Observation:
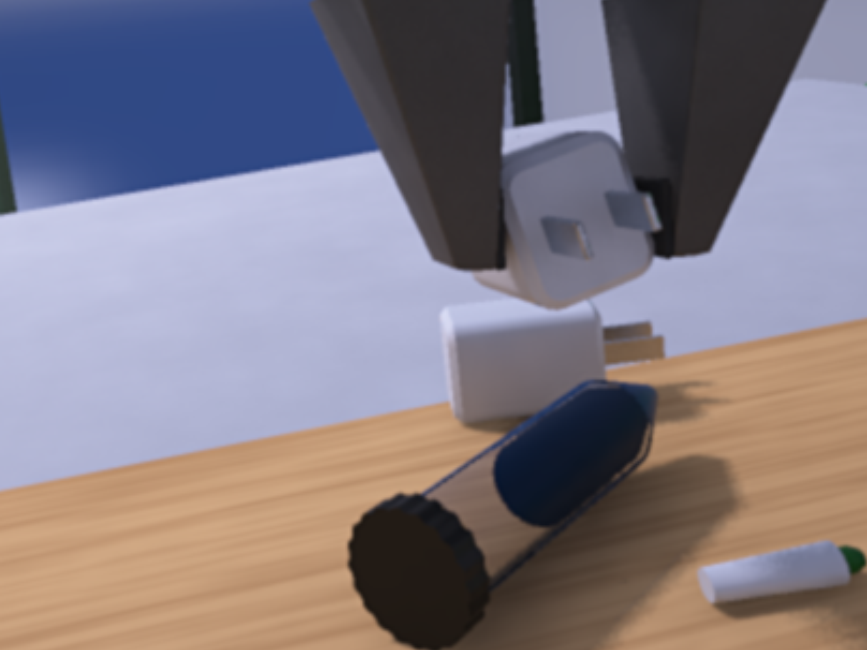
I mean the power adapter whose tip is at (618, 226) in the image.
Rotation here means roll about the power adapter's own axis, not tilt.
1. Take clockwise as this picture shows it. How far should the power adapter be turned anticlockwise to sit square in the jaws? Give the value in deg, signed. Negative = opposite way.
-18

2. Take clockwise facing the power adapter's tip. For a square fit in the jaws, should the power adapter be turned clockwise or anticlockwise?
clockwise

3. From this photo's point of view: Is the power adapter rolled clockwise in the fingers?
no

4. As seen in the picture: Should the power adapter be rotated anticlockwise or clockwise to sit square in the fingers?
clockwise
